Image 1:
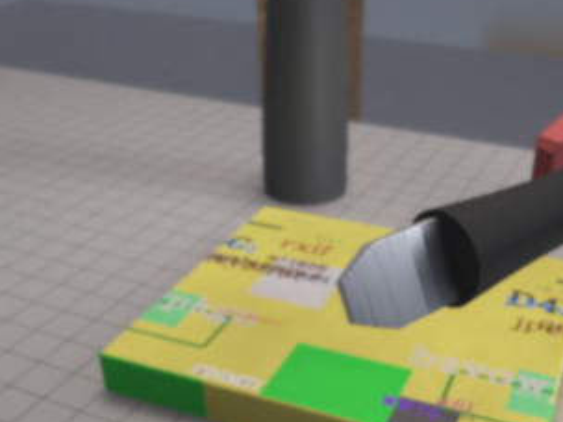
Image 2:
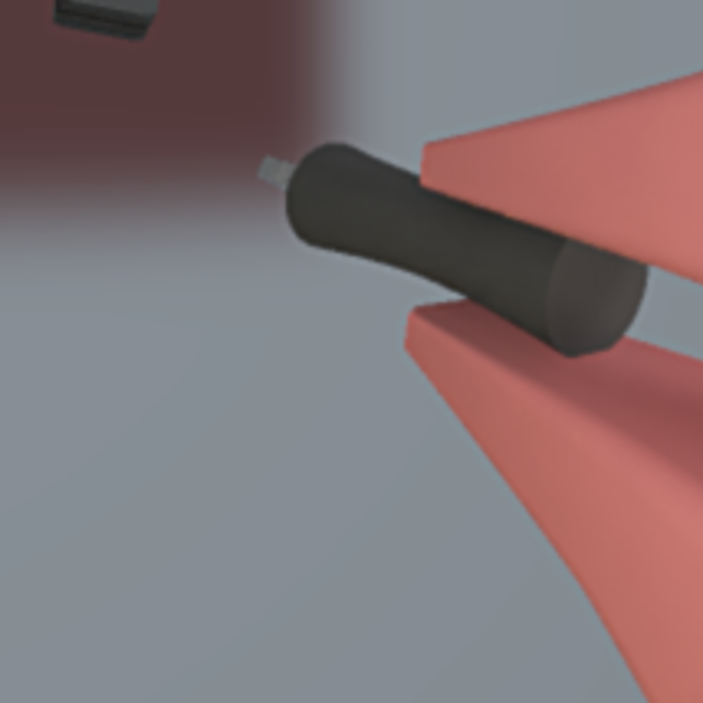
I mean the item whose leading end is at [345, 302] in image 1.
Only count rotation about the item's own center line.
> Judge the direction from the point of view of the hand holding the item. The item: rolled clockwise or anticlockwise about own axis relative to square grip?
Clockwise
